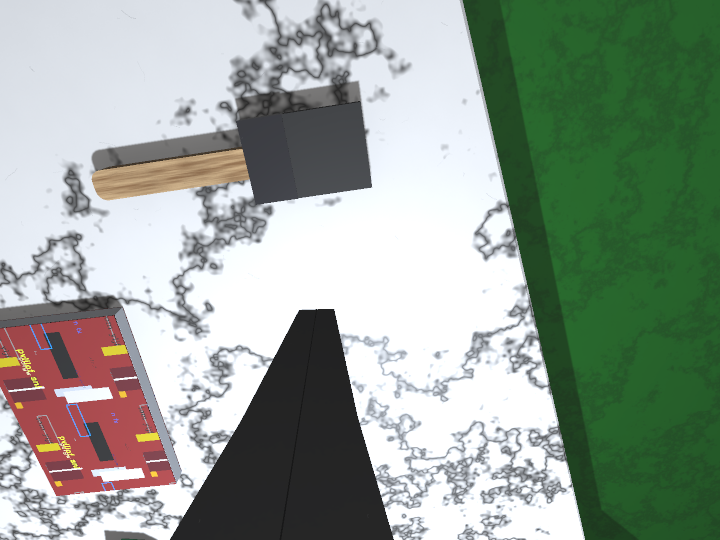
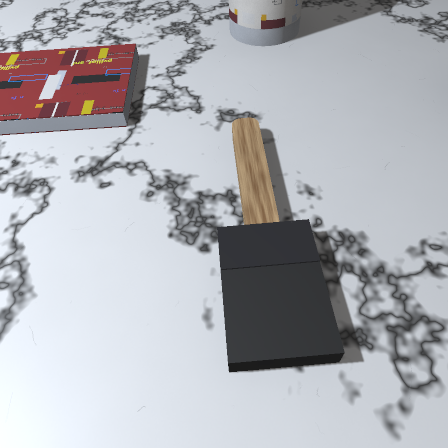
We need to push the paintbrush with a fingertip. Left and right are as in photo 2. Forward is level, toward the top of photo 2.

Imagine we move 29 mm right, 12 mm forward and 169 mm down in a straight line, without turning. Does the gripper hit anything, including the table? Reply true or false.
false
